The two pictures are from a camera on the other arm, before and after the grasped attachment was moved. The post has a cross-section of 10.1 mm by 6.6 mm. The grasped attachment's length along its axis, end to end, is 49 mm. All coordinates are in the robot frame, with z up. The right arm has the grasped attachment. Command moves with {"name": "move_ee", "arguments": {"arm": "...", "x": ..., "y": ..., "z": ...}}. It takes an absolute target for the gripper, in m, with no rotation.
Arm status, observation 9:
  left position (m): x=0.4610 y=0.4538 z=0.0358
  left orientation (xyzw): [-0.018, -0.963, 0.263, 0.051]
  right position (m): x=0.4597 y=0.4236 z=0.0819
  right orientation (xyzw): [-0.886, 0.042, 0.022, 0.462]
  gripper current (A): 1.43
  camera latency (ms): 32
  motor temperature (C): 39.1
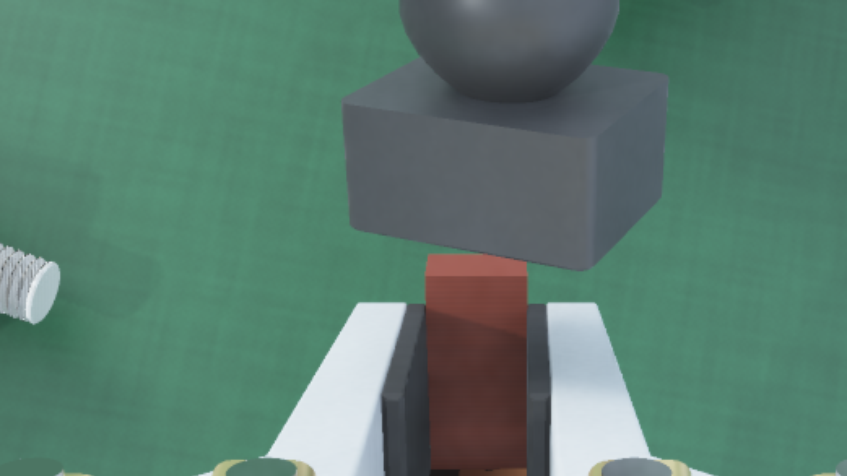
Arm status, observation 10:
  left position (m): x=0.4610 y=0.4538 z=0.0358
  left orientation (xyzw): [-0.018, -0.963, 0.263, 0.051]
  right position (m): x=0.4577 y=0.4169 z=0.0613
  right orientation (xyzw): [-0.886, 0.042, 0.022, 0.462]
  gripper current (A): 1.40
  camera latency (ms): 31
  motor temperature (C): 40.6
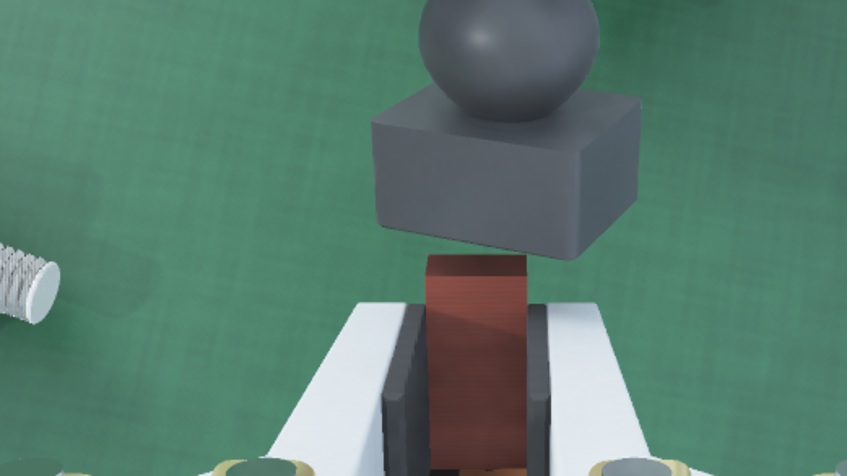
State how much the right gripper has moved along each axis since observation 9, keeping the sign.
x=-0.0020 y=-0.0067 z=-0.0206
